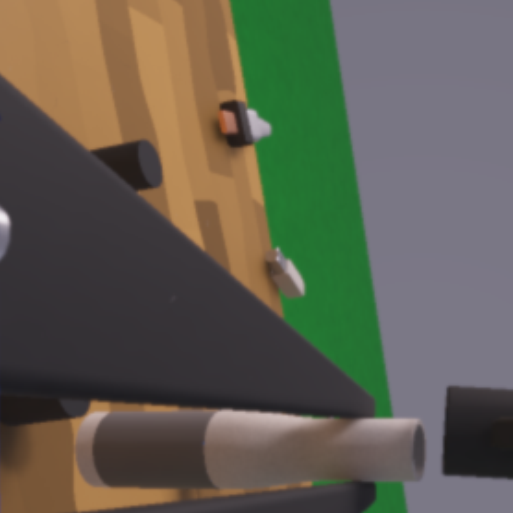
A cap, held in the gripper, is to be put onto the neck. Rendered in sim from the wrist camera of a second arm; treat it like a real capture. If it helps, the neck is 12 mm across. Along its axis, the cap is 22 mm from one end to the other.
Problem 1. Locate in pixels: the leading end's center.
[444, 430]
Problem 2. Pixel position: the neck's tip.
[419, 450]
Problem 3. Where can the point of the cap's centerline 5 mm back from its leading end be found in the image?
[471, 432]
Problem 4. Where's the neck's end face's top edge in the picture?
[419, 418]
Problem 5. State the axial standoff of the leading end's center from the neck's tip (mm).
4.9
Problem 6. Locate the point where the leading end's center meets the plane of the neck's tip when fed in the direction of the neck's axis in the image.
[419, 430]
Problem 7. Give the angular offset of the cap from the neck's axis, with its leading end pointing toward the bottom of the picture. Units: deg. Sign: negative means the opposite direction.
-3
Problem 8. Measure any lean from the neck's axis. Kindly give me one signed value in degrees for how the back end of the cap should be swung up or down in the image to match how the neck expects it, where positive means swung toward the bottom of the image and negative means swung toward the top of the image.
-3°
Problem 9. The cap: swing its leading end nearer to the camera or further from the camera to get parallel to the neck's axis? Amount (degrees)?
13 degrees further
